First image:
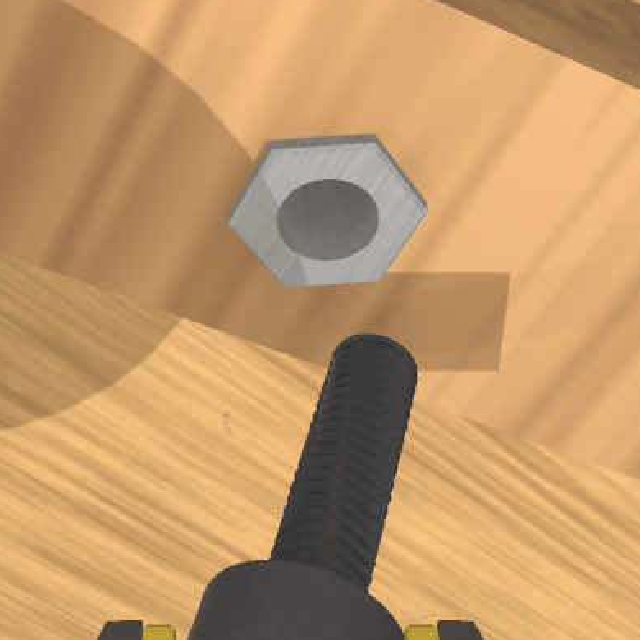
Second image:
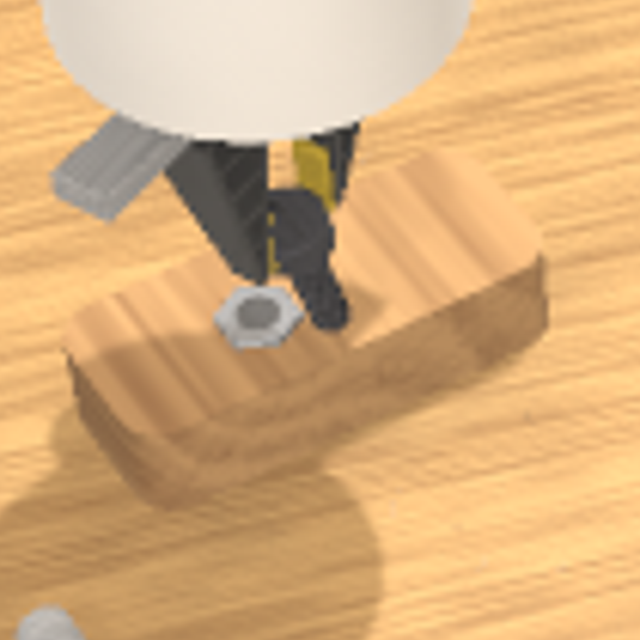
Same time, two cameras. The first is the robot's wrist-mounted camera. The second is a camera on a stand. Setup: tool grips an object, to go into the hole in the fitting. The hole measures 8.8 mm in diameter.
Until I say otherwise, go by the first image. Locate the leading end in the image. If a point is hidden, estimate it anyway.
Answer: (375, 364)
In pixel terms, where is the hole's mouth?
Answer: (327, 220)
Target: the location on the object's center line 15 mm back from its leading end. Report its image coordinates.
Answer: (339, 496)
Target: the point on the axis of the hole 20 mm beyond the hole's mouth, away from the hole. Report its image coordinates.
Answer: (344, 392)
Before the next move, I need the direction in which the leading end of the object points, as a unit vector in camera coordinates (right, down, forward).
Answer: [0.28, -0.51, 0.82]
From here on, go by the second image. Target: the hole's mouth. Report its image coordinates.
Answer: (257, 313)
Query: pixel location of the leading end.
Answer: (331, 316)
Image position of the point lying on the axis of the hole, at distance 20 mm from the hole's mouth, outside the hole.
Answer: (244, 236)
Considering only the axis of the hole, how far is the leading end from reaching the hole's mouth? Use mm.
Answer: 3 mm
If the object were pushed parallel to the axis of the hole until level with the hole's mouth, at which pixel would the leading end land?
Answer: (333, 325)
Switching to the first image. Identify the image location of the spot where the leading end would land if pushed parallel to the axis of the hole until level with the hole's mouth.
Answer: (373, 344)
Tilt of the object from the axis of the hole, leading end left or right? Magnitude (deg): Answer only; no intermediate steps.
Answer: 16 deg right
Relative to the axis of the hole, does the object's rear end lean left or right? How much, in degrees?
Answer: 16 deg left
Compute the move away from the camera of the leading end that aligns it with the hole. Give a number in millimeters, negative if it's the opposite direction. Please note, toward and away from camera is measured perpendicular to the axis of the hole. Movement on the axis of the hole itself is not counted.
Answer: -15
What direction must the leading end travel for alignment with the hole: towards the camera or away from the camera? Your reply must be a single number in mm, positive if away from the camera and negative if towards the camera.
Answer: -15
